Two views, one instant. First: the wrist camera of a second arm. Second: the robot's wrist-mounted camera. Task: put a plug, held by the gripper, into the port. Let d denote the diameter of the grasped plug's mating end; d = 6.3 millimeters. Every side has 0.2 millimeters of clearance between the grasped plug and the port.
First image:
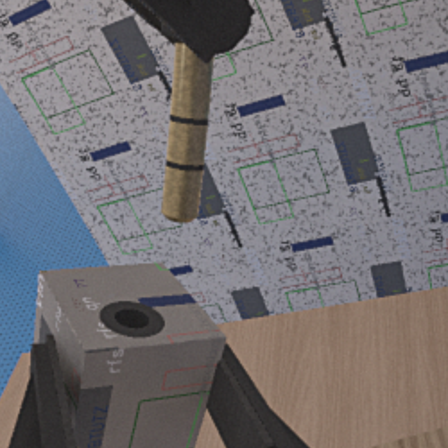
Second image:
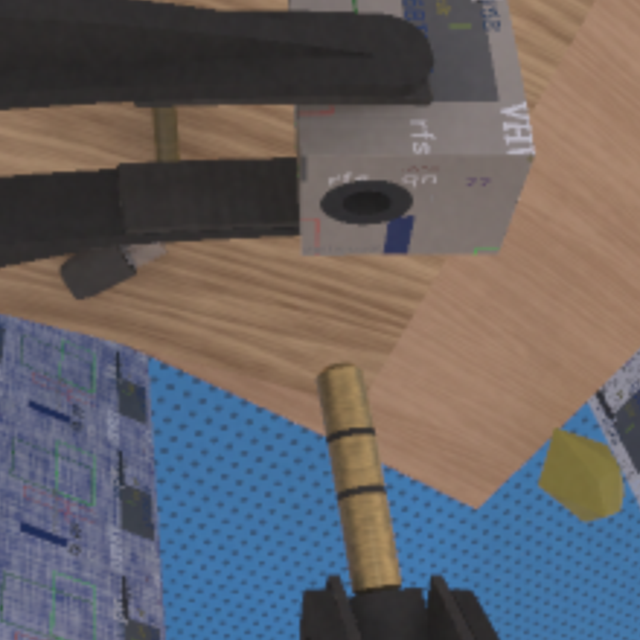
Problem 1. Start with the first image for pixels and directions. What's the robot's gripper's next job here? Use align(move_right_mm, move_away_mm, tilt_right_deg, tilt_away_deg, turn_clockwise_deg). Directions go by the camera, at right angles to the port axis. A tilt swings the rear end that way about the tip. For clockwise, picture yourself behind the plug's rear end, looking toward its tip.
align(-5.2, 2.8, 3, -7, 0)
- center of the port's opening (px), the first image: [132, 318]
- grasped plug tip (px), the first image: [178, 219]
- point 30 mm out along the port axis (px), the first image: [155, 168]
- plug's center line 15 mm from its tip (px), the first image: [188, 131]
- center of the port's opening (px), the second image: [366, 202]
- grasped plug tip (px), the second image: [338, 368]
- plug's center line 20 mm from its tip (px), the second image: [365, 518]
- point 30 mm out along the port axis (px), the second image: [381, 413]
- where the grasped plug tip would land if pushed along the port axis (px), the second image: [329, 214]
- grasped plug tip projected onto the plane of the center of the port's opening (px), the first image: [157, 331]
